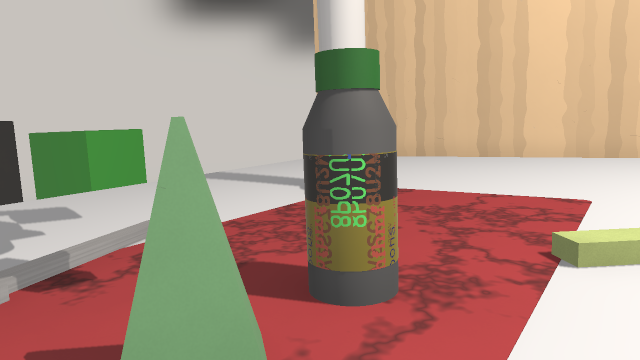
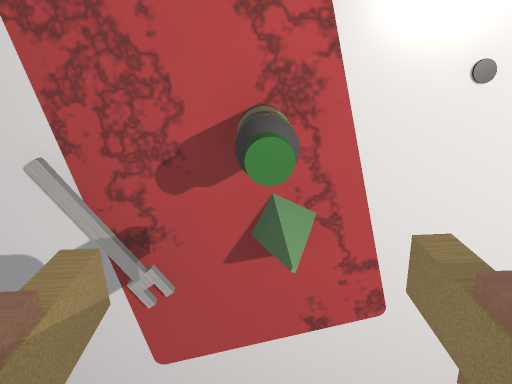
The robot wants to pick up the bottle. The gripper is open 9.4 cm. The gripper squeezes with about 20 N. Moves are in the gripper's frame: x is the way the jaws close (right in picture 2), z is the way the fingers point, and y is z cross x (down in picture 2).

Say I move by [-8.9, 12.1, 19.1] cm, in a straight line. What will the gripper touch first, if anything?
Nothing
